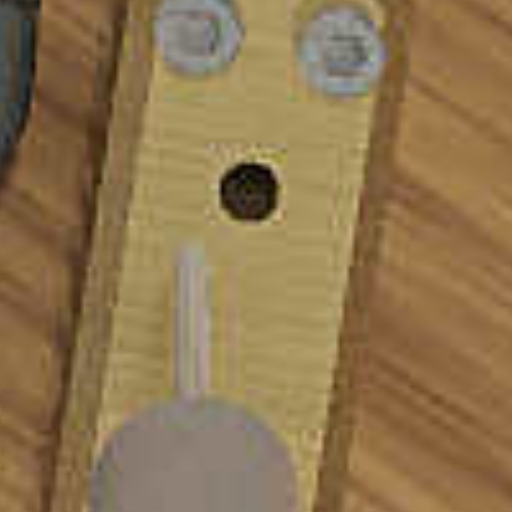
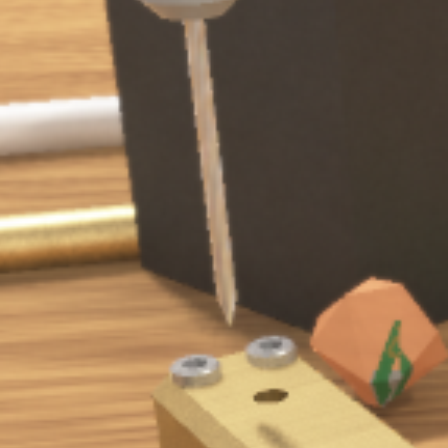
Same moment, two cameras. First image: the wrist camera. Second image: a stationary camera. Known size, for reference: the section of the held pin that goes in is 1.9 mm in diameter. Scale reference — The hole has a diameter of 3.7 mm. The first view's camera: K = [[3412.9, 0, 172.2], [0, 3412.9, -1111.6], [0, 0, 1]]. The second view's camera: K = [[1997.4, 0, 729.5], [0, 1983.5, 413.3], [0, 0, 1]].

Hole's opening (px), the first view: [249, 192]
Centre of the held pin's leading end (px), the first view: [191, 242]
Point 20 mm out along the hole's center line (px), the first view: [257, 317]
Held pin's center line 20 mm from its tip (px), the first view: [192, 379]
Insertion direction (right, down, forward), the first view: [0.00, 0.04, 1.00]
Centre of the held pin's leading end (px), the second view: [230, 324]
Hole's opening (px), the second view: [270, 396]
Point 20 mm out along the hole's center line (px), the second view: [251, 221]
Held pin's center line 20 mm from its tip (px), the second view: [208, 140]
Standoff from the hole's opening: 9.4 mm
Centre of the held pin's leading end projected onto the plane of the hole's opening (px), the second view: [239, 405]
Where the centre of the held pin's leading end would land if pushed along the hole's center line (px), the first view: [190, 186]
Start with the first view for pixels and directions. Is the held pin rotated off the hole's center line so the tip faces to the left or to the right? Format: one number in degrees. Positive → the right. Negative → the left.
0.0
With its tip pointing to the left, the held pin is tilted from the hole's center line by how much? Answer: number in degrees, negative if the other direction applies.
0.0
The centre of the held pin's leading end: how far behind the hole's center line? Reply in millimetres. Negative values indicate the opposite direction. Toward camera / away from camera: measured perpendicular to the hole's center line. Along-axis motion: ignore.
-0.5
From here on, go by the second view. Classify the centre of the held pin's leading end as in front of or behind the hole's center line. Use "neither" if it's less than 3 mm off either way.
neither
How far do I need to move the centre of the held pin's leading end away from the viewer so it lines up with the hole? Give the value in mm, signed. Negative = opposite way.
1.5
